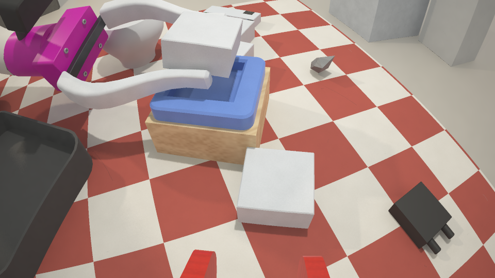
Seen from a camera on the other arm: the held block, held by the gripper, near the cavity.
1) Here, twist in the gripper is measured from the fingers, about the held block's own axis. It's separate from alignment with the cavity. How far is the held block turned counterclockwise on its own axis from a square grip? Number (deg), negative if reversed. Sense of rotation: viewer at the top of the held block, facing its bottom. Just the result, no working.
0
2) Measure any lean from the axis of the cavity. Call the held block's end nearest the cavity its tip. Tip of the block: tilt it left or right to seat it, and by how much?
Right by 8°
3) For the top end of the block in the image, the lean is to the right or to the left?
right
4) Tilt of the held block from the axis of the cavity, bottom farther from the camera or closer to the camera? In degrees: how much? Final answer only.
2° farther
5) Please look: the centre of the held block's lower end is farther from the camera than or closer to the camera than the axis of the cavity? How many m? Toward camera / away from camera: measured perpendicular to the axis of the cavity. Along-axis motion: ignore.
0.0064 m farther
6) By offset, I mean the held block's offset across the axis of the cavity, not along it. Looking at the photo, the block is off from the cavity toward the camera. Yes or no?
No
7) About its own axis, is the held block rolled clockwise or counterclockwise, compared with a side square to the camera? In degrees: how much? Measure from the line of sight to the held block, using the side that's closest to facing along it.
14° clockwise
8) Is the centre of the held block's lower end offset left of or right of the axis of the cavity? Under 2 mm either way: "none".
none
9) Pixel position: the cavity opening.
(207, 76)
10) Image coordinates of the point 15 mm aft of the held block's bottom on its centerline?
(204, 38)
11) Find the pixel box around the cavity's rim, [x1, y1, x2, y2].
[166, 57, 244, 100]
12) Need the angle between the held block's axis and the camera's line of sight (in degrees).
57
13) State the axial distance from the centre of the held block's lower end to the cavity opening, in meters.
0.0151
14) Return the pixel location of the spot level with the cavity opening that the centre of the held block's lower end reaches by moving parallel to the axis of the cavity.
(206, 71)
